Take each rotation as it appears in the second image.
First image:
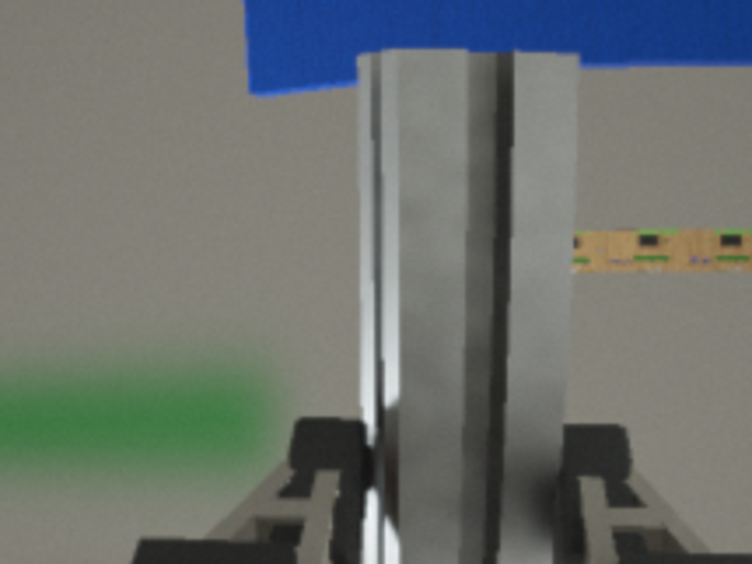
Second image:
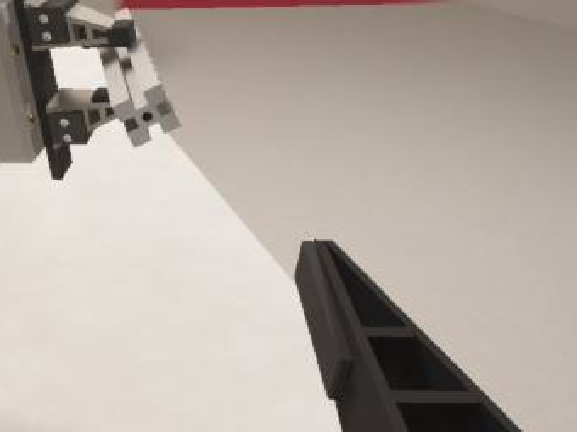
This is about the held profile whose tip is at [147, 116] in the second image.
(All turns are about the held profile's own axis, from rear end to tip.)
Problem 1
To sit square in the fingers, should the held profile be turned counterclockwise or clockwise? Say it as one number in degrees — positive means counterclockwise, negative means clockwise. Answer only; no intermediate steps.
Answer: -18
